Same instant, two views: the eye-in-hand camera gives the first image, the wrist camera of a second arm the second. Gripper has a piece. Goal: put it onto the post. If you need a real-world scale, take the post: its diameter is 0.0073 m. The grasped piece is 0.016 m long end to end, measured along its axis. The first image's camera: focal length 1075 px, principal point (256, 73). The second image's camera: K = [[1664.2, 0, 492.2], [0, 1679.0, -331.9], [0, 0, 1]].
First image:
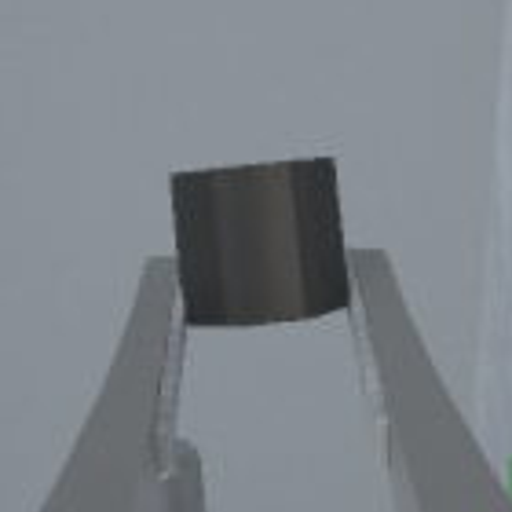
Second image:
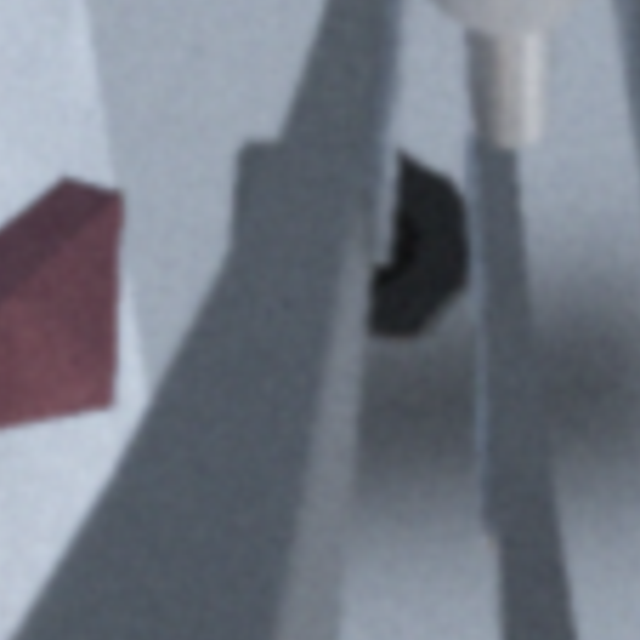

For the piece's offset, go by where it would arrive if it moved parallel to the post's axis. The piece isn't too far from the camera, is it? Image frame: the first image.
No, it isn't.
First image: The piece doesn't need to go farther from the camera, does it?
Yes, it does.
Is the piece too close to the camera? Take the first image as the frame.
Yes.
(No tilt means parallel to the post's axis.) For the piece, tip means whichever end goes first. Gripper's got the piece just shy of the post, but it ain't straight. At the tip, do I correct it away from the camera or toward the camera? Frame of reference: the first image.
Away
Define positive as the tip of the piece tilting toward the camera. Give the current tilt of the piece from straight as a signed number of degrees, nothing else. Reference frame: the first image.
18
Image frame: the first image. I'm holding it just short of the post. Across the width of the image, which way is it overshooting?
To the right.
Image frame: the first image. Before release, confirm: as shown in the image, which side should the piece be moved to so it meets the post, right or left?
Left
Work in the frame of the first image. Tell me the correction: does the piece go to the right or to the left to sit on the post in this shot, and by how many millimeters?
To the left, 12.6 millimeters
